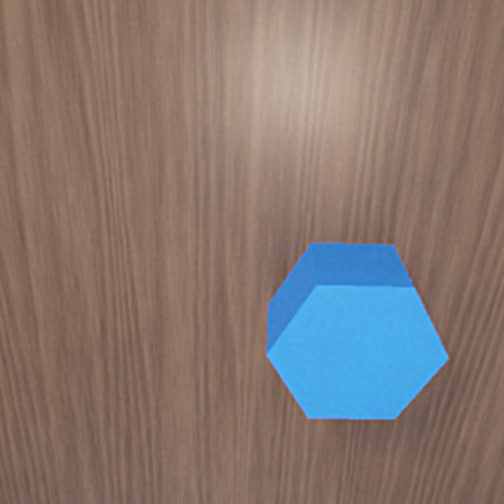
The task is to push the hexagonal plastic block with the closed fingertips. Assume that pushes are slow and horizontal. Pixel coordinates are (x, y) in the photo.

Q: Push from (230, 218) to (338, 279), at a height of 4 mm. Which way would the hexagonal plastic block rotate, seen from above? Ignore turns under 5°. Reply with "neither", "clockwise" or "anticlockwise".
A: clockwise
